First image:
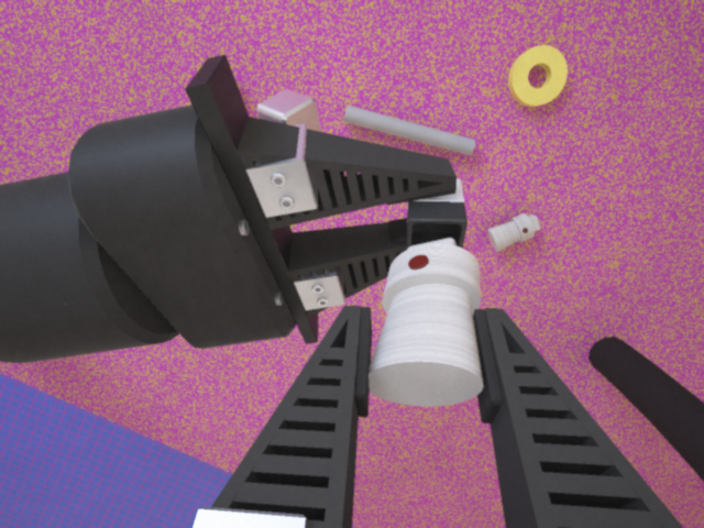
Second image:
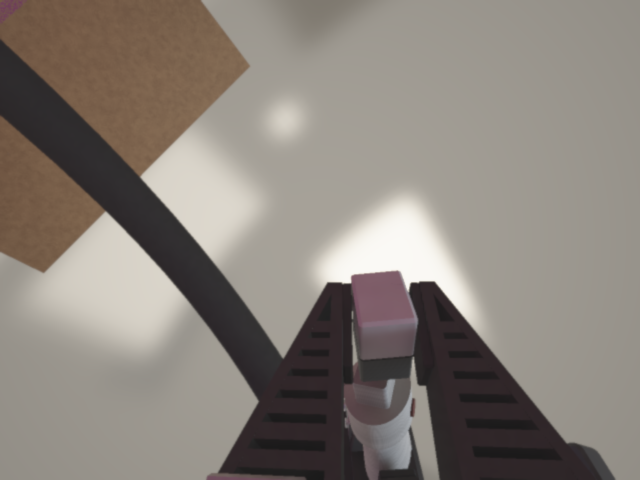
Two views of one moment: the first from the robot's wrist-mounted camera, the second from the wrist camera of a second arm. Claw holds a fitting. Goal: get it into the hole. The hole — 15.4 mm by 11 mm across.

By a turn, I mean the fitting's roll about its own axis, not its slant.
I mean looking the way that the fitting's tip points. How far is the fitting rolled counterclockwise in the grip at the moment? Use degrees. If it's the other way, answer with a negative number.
+21.4
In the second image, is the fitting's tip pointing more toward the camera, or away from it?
toward
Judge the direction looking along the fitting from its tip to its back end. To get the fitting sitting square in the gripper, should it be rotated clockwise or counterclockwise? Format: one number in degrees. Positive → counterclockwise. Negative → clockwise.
+21.4
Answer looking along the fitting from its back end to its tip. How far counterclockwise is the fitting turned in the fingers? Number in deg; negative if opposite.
+21.4
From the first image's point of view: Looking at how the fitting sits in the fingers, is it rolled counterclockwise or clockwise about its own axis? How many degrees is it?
counterclockwise, 21.4°
